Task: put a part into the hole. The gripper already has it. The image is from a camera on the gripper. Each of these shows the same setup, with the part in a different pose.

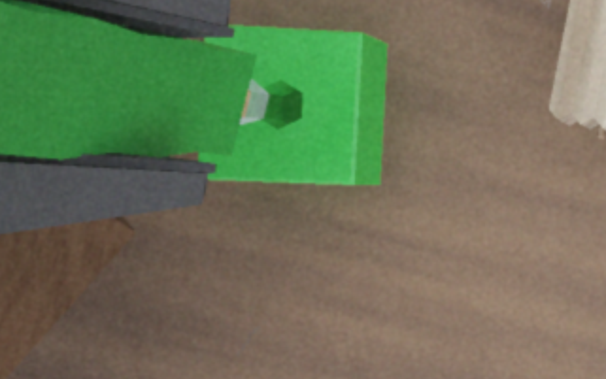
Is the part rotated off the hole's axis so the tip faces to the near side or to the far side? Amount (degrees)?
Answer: Far side, 1 degree

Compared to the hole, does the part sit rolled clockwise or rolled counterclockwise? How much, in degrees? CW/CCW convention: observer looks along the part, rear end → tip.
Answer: Clockwise, 11 degrees

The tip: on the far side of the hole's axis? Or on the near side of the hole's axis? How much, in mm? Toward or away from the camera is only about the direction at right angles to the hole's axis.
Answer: Far side, 2 mm

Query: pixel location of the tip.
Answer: [244, 101]

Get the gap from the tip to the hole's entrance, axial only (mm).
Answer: 5 mm

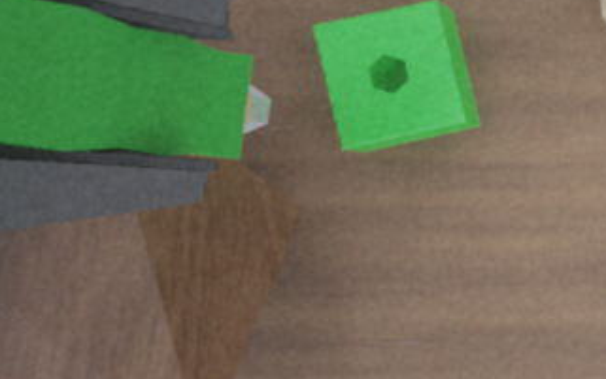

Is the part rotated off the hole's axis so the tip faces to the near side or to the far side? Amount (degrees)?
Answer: 0 degrees

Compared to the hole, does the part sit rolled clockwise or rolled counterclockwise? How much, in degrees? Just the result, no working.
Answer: Clockwise, 20 degrees

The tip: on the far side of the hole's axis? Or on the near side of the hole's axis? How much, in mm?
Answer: Far side, 5 mm

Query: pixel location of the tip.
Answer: [247, 109]

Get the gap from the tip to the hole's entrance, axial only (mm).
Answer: 28 mm

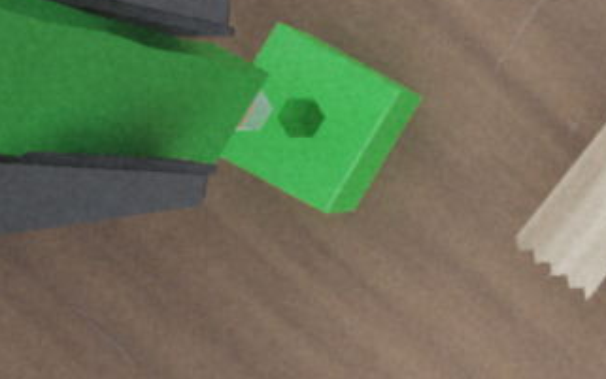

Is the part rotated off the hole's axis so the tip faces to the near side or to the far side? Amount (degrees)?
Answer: 0 degrees

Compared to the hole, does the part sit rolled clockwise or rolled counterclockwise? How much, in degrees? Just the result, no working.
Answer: 0 degrees

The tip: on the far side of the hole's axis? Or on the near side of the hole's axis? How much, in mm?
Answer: 0 mm

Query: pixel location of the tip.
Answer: [247, 109]

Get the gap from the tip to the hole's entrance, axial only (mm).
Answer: 14 mm

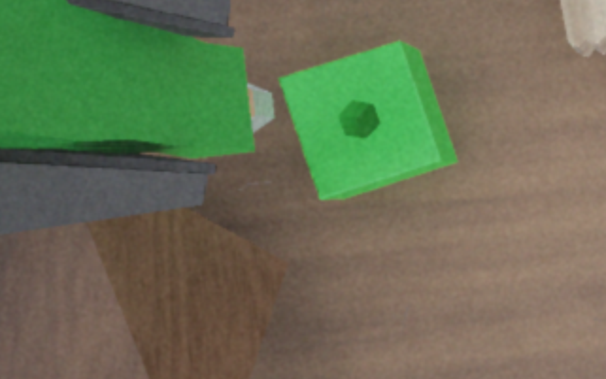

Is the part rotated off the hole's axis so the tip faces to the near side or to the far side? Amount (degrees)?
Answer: Near side, 1 degree

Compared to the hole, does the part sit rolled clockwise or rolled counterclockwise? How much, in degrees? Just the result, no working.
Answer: Clockwise, 12 degrees

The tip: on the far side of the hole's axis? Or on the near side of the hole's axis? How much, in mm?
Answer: Far side, 2 mm

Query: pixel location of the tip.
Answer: [251, 108]

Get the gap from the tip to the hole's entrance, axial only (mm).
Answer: 27 mm

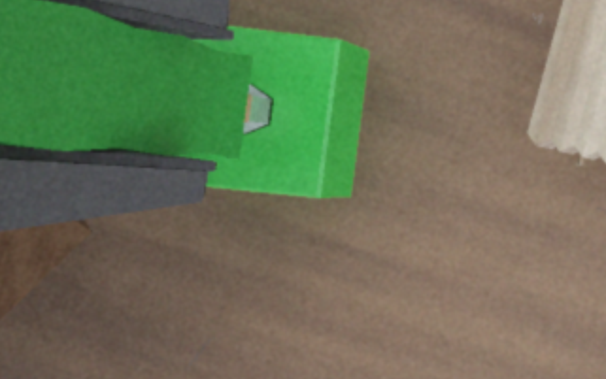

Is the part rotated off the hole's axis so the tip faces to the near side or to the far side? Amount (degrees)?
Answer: 0 degrees

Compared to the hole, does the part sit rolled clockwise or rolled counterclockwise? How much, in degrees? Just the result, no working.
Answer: 0 degrees

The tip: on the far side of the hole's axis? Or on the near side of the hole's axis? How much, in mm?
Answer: 0 mm

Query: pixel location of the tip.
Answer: [247, 109]

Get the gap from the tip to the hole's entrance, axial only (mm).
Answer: 0 mm

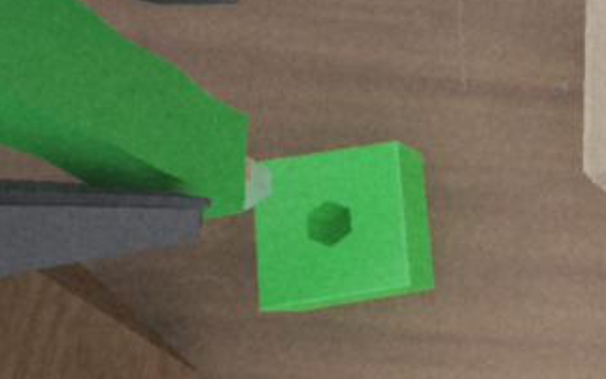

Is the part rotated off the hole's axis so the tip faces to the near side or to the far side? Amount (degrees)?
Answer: Near side, 4 degrees

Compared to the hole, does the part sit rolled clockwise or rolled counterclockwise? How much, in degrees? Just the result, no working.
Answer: Counterclockwise, 1 degree

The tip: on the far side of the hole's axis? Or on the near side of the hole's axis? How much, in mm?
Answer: Far side, 6 mm

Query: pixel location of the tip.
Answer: [249, 186]

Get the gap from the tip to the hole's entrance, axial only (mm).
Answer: 10 mm
